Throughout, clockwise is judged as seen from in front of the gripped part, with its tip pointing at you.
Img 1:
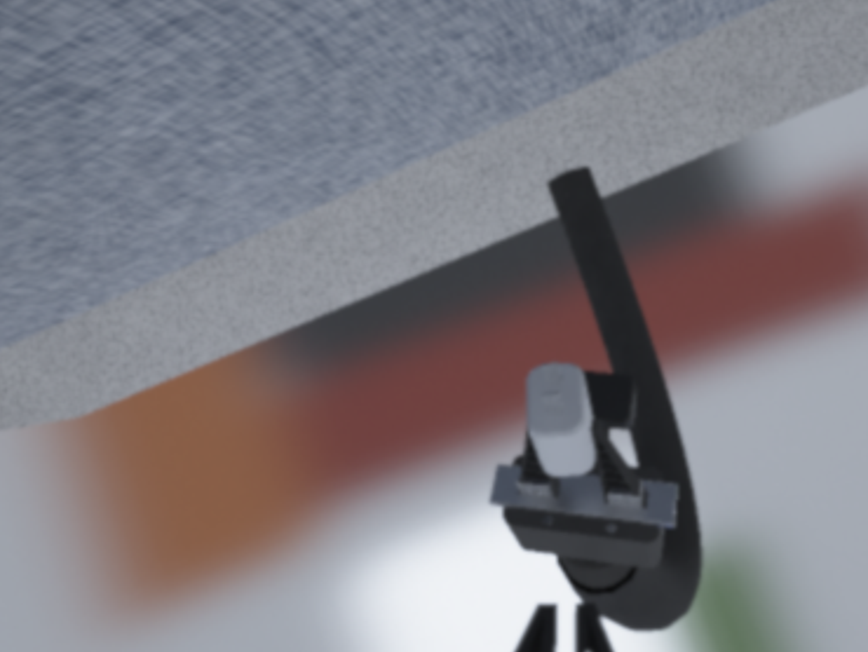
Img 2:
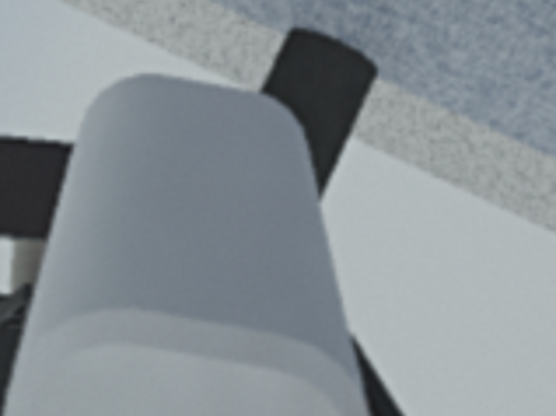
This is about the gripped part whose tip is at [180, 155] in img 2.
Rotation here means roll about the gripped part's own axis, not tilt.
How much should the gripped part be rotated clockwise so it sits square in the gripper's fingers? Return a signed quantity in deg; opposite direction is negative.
10.6
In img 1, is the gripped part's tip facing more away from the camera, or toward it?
toward
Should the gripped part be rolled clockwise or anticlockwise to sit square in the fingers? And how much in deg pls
clockwise, 10.6°
